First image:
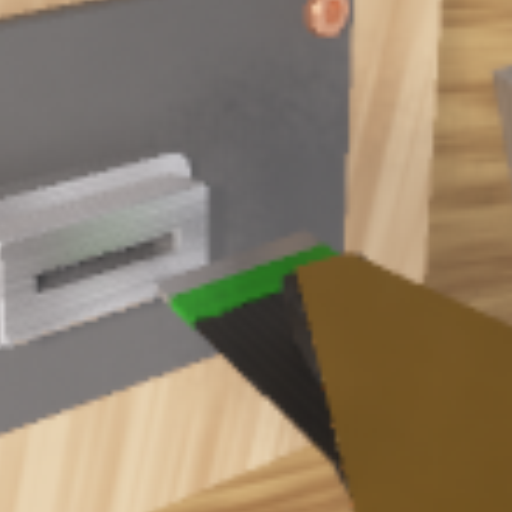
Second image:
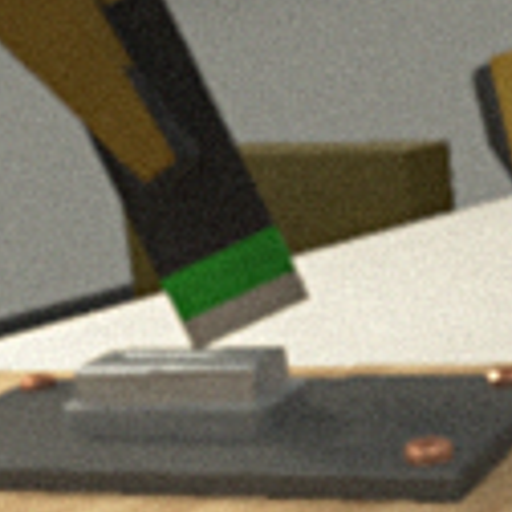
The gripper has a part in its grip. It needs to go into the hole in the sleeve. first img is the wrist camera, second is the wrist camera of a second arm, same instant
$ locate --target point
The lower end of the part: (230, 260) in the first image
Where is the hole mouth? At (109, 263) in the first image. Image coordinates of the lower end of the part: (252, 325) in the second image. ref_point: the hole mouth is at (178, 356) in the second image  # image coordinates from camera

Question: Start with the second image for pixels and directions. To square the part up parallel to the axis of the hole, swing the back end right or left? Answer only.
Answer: Right

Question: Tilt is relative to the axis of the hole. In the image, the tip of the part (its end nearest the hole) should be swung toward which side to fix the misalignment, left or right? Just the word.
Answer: left

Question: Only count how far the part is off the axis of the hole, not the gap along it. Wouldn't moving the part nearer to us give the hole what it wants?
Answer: No

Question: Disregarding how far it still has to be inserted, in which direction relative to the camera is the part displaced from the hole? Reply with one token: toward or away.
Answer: toward

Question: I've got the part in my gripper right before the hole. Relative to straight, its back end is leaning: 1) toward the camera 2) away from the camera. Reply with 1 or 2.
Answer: 2

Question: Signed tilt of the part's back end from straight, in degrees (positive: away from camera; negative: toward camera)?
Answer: +7°

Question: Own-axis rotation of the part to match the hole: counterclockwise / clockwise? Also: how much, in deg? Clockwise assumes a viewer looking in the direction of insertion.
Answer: Clockwise, 11 degrees

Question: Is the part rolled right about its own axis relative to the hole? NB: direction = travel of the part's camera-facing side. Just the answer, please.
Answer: Yes
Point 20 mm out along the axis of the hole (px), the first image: (255, 317)
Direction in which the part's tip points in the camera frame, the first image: [-0.25, -0.41, 0.87]
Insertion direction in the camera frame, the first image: [-0.56, -0.30, 0.77]
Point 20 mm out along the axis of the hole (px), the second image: (157, 204)
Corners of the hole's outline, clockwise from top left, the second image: (117, 359), (123, 355), (242, 353), (235, 357)
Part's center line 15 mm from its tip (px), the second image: (199, 217)
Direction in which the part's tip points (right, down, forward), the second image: [0.45, 0.89, 0.09]
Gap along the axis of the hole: 4 mm
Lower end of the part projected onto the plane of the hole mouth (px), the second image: (256, 358)
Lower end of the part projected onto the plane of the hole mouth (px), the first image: (201, 250)
